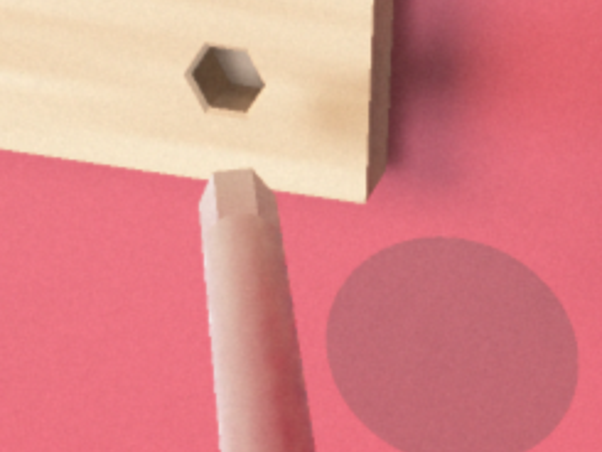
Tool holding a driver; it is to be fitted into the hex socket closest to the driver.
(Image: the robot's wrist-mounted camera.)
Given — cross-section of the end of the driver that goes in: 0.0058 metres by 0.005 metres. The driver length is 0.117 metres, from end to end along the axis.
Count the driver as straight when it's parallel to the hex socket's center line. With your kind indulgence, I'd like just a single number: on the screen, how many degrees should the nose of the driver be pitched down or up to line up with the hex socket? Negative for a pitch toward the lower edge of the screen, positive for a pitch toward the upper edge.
-3°

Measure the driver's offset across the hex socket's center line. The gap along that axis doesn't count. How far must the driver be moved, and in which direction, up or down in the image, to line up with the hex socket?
3.9 mm up

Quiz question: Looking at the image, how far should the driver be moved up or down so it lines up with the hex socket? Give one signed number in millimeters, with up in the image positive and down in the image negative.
+3.9 mm

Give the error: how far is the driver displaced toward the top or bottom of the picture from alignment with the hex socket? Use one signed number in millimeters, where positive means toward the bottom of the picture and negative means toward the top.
+3.9 mm

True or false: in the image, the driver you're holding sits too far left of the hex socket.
False

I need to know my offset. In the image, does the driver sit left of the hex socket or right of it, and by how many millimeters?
Right of it, 5.0 mm

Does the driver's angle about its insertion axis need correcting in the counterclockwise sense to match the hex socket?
No.

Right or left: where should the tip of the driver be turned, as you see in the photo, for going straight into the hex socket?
right

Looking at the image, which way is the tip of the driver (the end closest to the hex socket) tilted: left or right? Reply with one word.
left

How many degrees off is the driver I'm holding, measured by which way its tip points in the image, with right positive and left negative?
-17°
